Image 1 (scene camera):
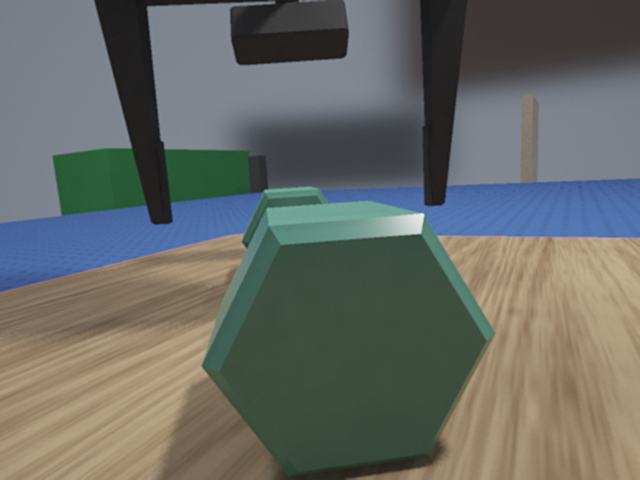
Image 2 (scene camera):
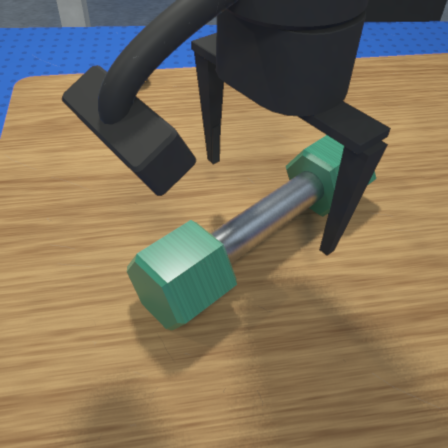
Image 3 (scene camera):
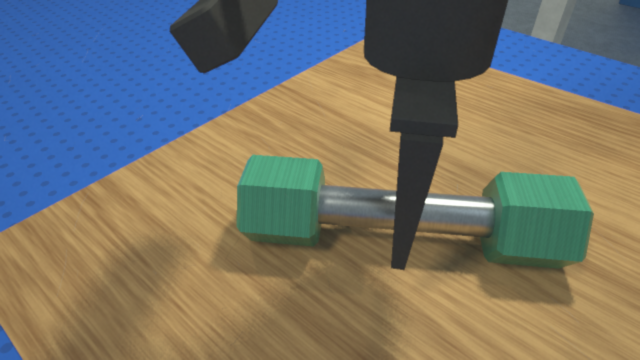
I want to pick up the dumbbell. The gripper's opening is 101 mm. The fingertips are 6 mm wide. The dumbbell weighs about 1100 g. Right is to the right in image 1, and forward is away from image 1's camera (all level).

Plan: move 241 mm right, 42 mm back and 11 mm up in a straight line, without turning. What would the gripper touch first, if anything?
Nothing
